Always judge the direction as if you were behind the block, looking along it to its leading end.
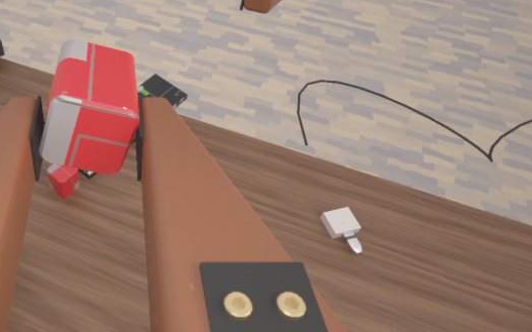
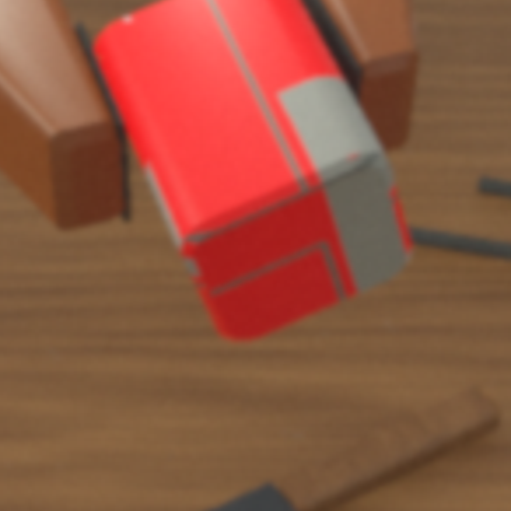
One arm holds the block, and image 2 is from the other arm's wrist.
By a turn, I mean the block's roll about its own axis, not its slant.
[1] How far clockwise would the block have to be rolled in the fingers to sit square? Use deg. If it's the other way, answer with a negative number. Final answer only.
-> -15.6
